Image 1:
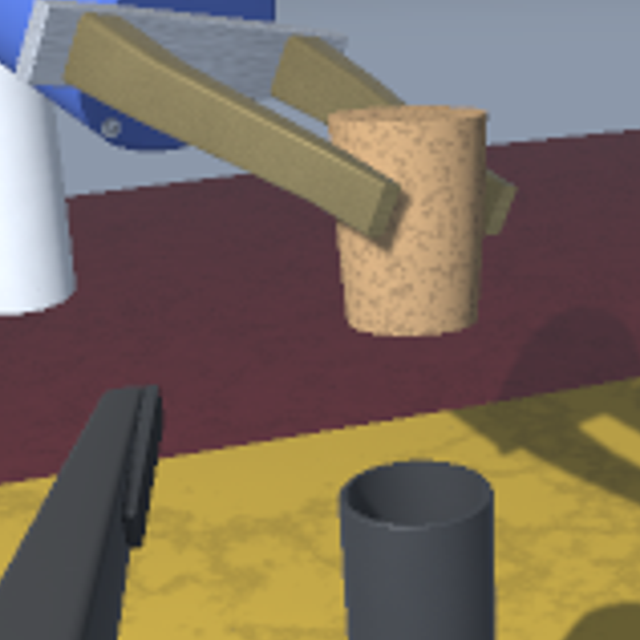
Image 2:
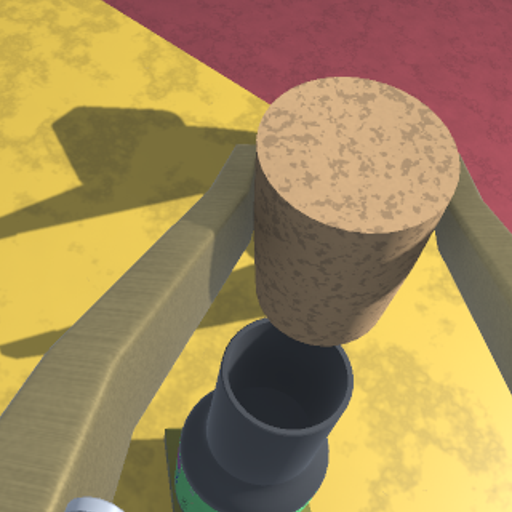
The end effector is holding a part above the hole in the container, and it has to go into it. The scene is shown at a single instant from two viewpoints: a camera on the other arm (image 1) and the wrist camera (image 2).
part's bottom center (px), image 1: (412, 319)
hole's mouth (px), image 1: (415, 491)
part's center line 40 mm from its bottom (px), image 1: (408, 138)
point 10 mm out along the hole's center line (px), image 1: (413, 452)
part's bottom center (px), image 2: (321, 286)
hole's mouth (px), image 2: (288, 373)
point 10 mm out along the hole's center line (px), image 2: (295, 356)
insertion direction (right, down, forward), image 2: [-0.23, 0.69, 0.68]
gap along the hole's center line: 42 mm
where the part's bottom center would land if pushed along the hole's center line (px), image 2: (286, 370)
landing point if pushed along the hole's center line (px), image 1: (419, 491)
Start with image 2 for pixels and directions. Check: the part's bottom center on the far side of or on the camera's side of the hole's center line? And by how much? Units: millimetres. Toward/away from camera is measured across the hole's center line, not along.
far side, 1 mm
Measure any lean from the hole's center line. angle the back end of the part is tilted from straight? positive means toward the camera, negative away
+4°
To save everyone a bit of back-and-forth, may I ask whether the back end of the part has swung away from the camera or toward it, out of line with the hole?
Toward
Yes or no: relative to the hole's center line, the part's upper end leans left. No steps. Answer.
yes
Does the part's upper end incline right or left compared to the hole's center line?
left
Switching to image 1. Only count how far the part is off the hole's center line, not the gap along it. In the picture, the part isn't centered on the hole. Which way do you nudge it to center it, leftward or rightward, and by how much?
Leftward, 1 mm
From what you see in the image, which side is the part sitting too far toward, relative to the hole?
The right
